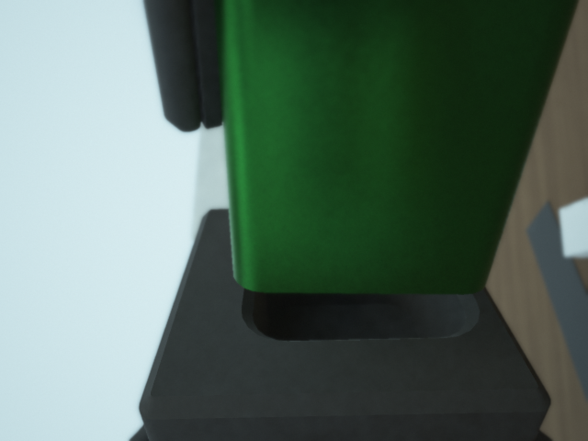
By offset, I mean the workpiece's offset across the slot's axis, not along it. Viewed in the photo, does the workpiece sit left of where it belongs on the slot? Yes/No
Yes
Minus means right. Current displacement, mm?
1 mm
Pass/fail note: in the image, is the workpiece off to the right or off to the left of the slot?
Off to the left
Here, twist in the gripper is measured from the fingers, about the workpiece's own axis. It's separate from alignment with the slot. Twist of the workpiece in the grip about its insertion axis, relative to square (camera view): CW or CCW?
CW
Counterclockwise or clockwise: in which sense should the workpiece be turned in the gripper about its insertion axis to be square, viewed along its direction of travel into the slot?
Counterclockwise
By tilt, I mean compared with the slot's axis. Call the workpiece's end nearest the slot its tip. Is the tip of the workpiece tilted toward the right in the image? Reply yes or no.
no
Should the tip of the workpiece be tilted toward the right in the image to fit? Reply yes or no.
yes
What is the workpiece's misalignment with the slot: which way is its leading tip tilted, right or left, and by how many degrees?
Left, 2.7 degrees
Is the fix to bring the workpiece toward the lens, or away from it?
Away from the lens, 13 mm.
